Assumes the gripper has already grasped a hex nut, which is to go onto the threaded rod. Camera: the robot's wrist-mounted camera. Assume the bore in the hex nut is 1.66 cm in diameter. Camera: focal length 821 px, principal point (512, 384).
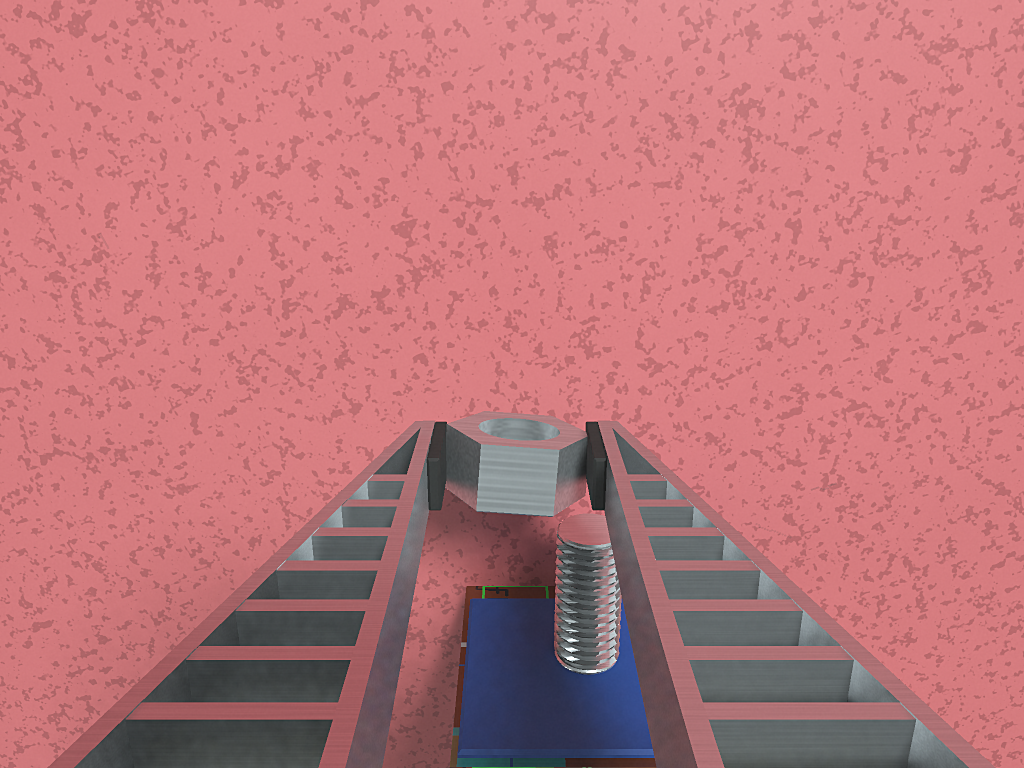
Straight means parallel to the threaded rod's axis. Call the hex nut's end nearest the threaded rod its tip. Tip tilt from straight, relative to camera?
8° toward the camera.
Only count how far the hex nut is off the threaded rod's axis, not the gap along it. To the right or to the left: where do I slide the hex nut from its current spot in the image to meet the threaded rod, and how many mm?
To the right, 16.8 mm
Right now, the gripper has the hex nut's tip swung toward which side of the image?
Left
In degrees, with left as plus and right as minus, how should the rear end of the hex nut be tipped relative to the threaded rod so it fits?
+4°
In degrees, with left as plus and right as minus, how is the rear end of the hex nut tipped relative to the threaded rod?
-4°
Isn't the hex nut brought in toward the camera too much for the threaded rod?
Yes
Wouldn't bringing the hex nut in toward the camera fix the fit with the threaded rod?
No
